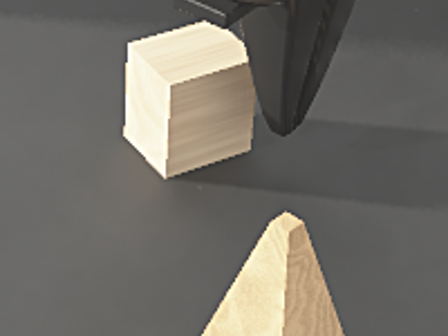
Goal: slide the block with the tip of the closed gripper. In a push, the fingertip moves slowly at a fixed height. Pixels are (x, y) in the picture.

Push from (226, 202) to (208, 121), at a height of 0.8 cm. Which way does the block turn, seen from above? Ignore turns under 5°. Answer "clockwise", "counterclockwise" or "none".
counterclockwise
